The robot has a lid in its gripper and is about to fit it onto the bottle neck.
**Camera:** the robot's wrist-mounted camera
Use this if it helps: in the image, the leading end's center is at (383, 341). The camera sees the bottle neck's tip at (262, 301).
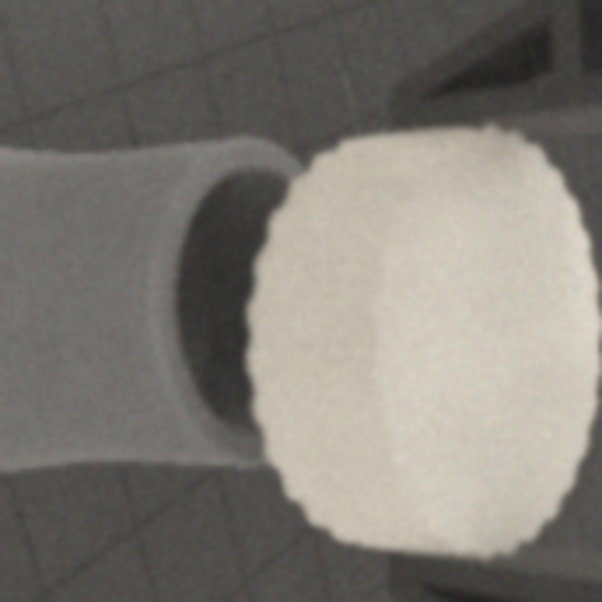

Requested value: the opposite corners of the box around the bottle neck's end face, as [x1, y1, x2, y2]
[159, 143, 348, 458]
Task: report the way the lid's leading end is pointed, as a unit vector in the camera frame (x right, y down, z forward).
[-0.77, 0.00, 0.64]
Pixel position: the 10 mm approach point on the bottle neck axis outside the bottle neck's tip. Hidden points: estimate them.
(358, 298)
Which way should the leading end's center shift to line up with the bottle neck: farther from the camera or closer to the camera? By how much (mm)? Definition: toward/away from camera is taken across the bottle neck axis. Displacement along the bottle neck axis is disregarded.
5 mm closer
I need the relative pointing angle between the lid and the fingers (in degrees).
0.0
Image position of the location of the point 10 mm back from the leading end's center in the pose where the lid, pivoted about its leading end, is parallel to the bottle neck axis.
(485, 339)
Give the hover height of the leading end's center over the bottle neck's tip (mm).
9
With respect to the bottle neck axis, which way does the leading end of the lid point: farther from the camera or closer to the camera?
farther
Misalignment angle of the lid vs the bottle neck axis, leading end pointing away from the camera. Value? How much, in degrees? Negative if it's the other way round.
4.5
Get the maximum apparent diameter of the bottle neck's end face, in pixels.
316
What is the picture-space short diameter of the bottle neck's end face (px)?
189
